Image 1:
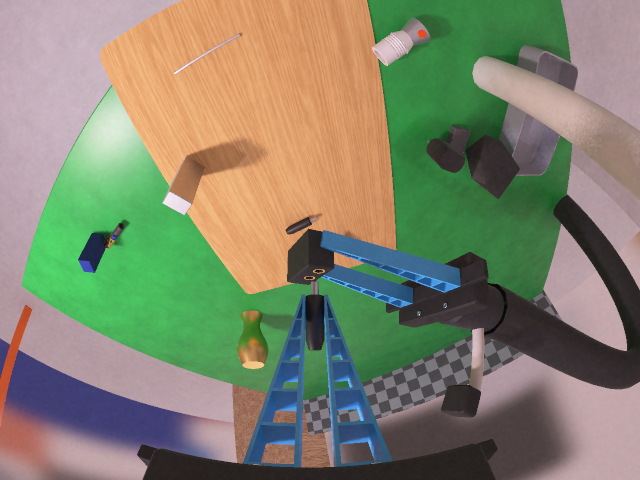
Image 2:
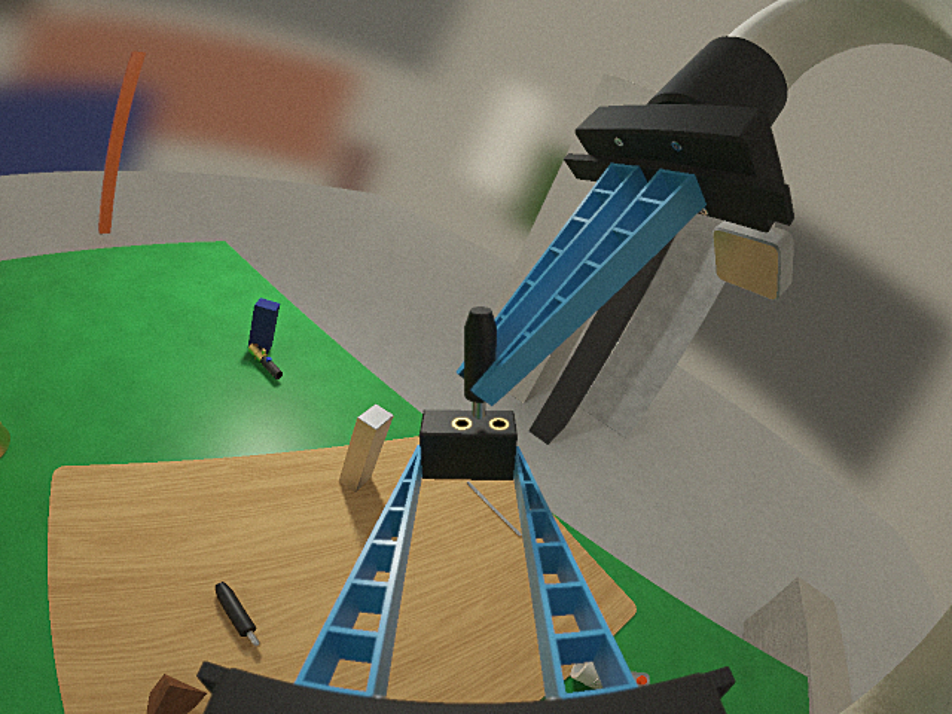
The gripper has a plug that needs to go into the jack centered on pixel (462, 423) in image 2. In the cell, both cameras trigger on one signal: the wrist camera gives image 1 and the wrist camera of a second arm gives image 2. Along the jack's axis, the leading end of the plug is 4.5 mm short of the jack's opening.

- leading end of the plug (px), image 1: x=314, y=281
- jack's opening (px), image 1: x=309, y=277
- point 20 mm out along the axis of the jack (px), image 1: x=309, y=304
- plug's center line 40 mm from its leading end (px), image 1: x=314, y=338
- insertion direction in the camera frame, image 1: [-0.02, -0.90, 0.43]
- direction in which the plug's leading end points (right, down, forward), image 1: [-0.01, -0.90, 0.43]
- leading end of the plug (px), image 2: x=478, y=416
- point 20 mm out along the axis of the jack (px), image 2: x=462, y=383
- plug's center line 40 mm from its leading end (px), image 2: x=480, y=329
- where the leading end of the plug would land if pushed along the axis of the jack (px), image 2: x=478, y=424
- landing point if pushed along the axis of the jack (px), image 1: x=314, y=275

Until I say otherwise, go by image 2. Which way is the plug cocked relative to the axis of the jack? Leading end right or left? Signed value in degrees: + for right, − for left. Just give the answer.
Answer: 0

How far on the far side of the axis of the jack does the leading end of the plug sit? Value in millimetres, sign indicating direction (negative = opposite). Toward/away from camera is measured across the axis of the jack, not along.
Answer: -1
